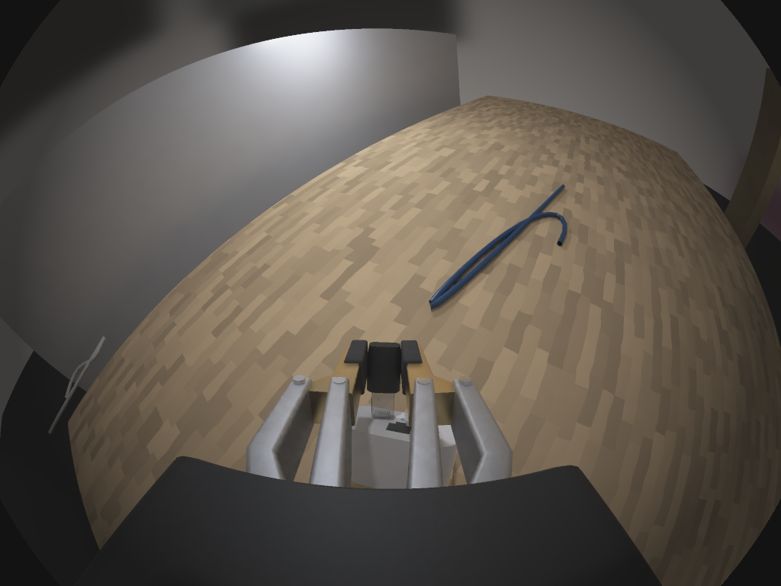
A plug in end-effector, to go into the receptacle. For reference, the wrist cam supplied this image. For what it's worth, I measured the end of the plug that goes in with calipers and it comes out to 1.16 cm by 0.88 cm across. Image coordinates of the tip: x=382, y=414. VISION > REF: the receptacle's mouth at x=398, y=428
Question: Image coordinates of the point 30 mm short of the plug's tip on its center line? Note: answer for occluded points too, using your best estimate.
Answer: x=384, y=361

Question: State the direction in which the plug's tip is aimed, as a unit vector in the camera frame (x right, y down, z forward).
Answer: [-0.04, 1.00, 0.04]

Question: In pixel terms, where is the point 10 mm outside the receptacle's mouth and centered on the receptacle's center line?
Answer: x=400, y=412

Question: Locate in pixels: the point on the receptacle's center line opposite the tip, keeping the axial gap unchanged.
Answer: x=399, y=425

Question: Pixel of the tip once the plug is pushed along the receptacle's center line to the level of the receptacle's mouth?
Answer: x=382, y=417

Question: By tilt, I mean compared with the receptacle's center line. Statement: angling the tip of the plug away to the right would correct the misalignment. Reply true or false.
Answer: false

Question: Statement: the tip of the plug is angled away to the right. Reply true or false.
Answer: true

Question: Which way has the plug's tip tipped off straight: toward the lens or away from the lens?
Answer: Toward the lens, by 5°.

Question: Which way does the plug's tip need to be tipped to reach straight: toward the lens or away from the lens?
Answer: Away from the lens, by 5°.

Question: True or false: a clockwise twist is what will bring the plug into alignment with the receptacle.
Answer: True

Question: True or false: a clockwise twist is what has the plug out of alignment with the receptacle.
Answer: False

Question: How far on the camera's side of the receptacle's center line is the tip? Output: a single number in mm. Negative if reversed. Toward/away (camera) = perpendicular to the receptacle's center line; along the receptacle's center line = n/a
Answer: -9.6
